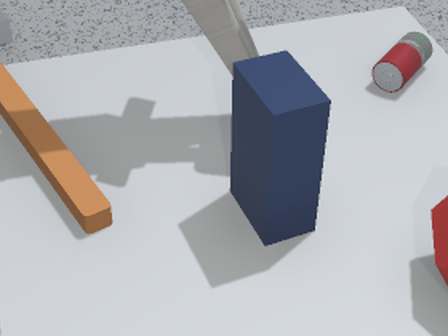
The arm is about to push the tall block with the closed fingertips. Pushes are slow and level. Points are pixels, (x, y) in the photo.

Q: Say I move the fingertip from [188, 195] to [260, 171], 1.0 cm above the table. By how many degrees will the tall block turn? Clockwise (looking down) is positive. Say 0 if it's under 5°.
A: 41
